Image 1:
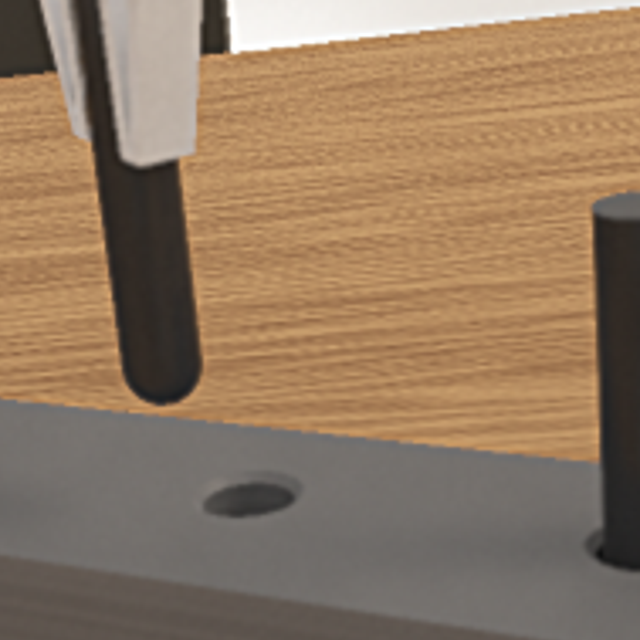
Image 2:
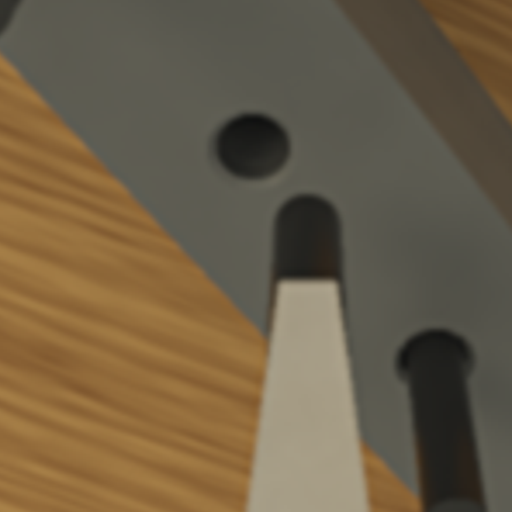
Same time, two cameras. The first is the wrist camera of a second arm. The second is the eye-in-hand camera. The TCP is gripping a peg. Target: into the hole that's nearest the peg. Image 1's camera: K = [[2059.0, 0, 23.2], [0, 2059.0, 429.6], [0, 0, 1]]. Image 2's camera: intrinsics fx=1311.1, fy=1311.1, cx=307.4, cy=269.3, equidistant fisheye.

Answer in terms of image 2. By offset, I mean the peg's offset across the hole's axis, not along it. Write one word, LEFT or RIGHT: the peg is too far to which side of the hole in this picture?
RIGHT

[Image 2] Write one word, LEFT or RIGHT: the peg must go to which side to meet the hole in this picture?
LEFT

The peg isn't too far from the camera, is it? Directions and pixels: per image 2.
Yes, it is.

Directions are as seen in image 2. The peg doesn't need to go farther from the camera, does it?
No, it doesn't.

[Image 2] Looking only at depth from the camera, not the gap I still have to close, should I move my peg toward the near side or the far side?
Toward the near side.
